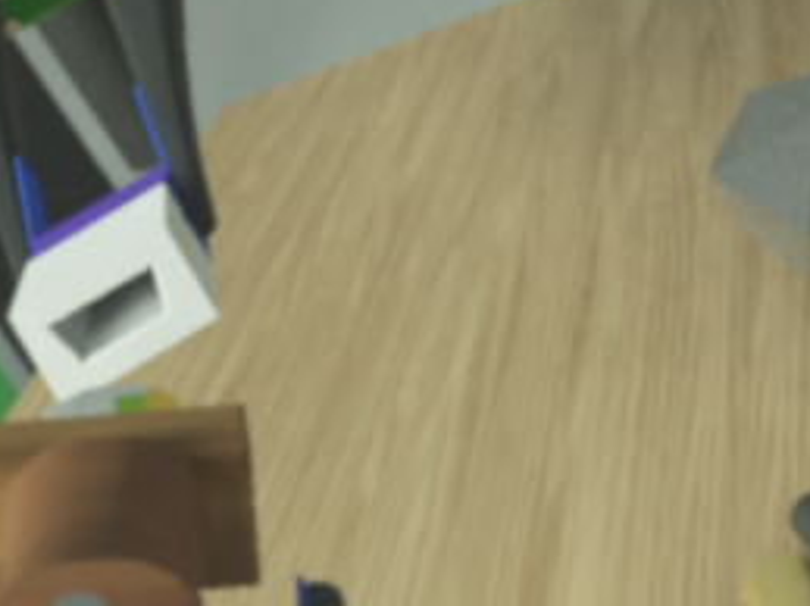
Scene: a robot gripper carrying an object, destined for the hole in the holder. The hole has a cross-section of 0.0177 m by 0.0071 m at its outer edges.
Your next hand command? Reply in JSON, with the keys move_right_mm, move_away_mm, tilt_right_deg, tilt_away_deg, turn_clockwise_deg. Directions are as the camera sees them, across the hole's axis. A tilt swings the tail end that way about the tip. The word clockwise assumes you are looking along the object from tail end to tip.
{"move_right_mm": -1.5, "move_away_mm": -4.5, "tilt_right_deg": 0, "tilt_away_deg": 0, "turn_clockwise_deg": -26}

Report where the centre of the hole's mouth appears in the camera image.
(113, 317)

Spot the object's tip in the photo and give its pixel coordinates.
(116, 394)

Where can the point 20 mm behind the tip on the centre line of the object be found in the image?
(110, 473)

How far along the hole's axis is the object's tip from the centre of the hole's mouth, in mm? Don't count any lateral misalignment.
14.8 mm

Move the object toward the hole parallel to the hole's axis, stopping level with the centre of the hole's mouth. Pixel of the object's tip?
(120, 348)
